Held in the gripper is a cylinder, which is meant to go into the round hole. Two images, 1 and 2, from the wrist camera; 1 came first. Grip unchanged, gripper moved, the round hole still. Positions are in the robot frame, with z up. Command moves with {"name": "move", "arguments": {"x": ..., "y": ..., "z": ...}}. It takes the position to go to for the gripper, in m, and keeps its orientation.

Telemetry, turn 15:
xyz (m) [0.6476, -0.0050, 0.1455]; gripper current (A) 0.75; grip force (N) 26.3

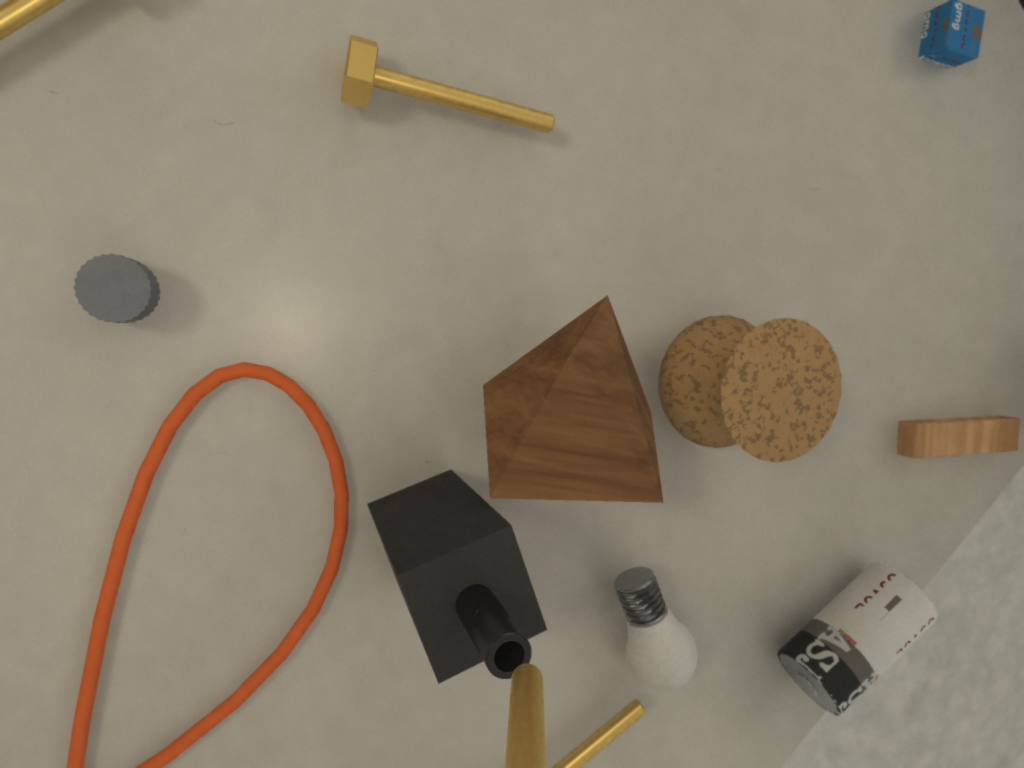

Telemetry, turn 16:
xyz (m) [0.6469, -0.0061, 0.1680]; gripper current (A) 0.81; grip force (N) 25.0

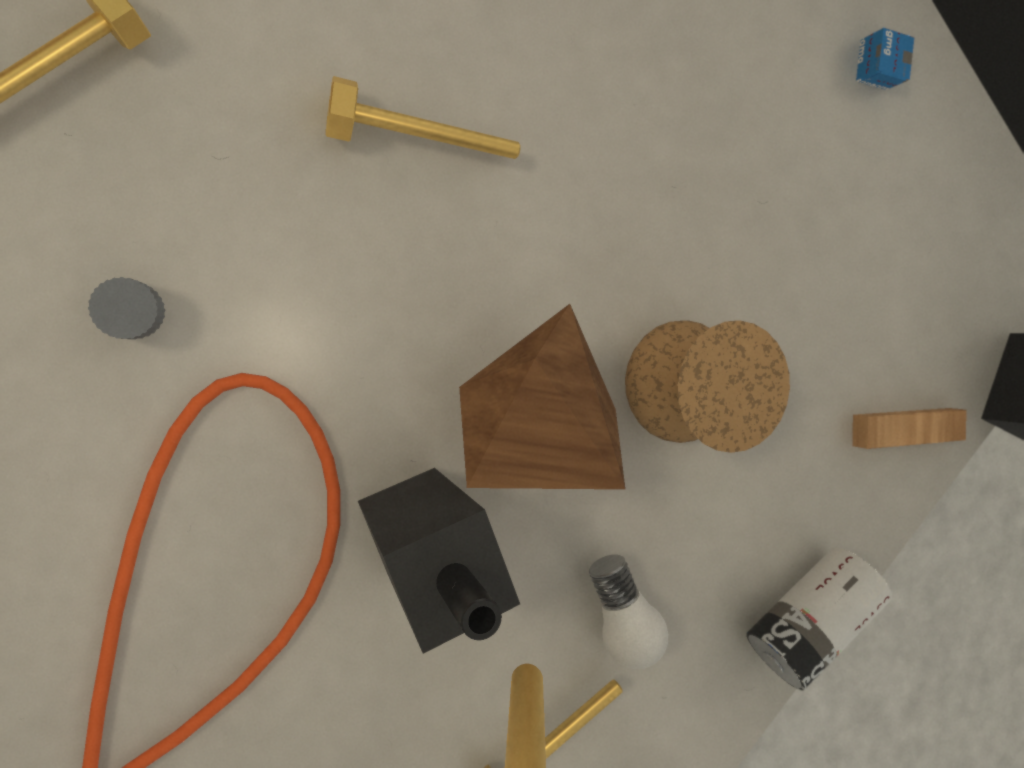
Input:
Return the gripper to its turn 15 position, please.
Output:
{"name": "move", "arguments": {"x": 0.6476, "y": -0.0050, "z": 0.1455}}
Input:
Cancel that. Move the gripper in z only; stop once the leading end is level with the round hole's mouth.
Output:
{"name": "move", "arguments": {"x": 0.6469, "y": -0.0061, "z": 0.1337}}
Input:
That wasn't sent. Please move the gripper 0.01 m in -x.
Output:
{"name": "move", "arguments": {"x": 0.6369, "y": -0.0061, "z": 0.1680}}
